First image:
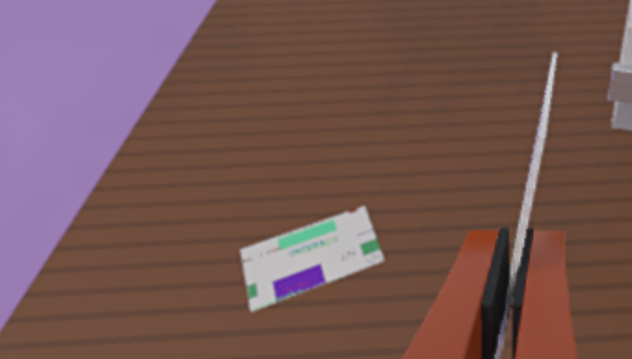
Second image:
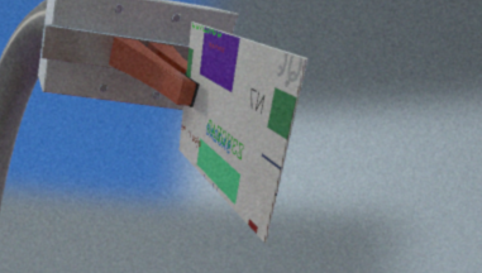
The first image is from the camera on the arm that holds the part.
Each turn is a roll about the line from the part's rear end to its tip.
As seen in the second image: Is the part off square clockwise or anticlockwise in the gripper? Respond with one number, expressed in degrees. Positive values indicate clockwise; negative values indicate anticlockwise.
-11.5
